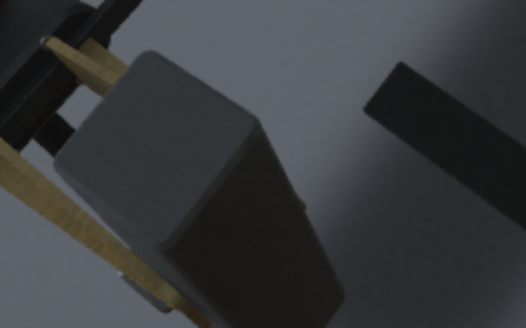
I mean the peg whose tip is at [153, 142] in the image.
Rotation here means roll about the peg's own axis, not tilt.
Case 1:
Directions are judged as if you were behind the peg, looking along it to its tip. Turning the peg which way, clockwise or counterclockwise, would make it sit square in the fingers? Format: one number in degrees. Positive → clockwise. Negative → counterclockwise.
-2.8
